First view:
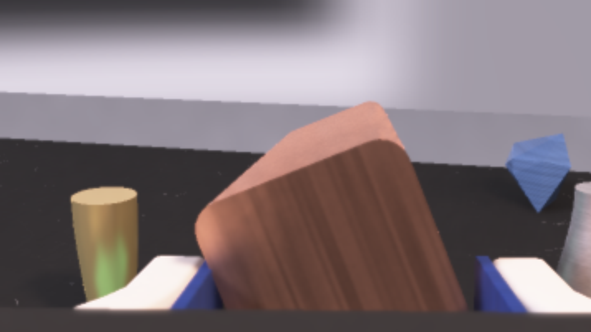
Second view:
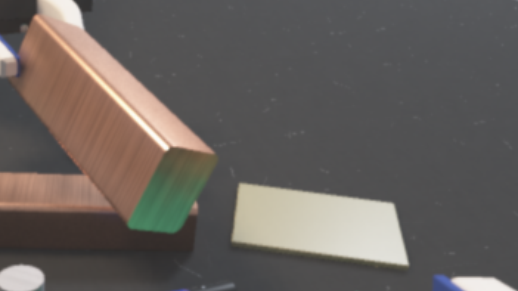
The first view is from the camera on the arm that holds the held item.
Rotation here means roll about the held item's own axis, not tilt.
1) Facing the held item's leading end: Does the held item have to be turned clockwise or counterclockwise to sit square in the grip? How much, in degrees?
counterclockwise, 22°
